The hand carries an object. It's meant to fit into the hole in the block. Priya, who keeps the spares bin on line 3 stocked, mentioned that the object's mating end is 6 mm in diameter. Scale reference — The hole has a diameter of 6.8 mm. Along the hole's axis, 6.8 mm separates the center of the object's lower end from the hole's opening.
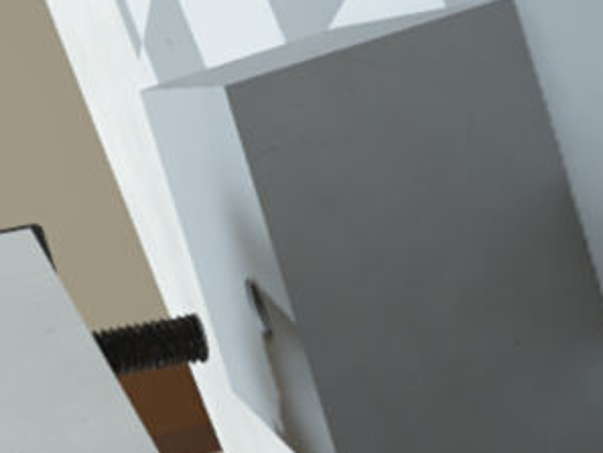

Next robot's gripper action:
Tilt the object's tail end 5.8 degrees toward the bottom of the picture and 2.7 degrees further from the camera, pivoting on its tip. Move the object 1.1 mm toward the top of the picture. Then push it straight in.

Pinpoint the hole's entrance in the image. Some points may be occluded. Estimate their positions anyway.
[258, 310]

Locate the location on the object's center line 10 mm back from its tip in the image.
[112, 352]

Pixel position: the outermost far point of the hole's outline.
[252, 312]

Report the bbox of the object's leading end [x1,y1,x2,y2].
[193, 312, 209, 362]

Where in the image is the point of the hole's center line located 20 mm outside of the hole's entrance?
[84, 359]

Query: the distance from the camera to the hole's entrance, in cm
13.1 cm

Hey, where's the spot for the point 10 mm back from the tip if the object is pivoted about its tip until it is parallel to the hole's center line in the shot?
[114, 361]

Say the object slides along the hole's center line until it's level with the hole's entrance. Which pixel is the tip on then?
[261, 320]

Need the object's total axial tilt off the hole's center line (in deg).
6.4 degrees
